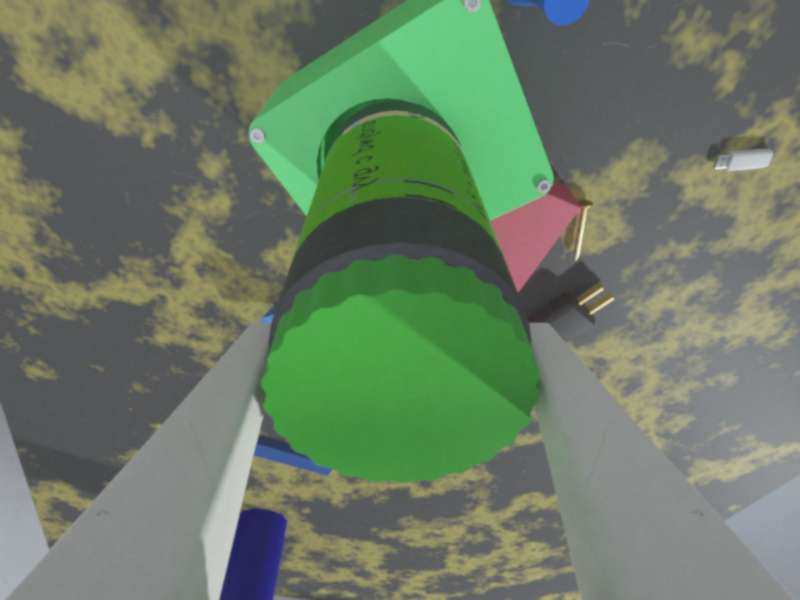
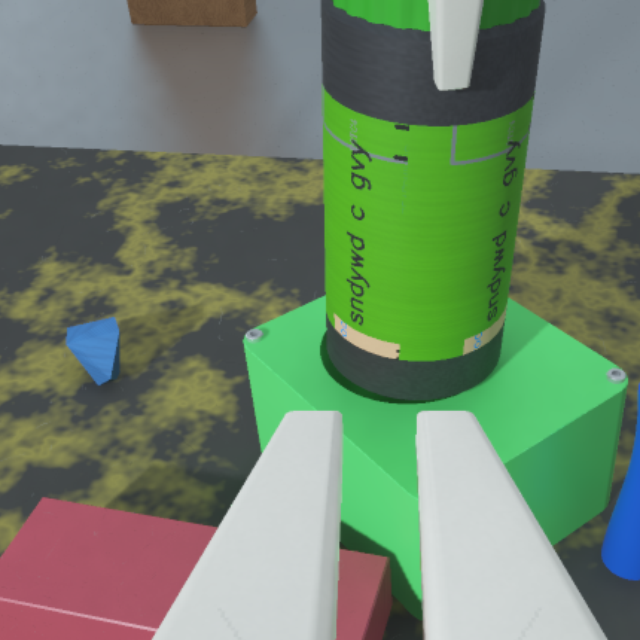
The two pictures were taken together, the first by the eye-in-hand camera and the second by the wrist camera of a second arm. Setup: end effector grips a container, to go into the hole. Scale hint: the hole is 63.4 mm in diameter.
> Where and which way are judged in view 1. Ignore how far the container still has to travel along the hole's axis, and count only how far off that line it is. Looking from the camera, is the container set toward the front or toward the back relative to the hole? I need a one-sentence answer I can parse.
It is set toward the front.
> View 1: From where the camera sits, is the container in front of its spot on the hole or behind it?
in front
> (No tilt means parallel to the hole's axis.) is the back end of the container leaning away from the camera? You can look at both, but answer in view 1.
no
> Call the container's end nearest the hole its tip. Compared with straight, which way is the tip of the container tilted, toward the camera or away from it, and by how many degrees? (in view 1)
Away from the camera, 4°
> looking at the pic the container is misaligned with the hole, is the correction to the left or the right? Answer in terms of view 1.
to the left
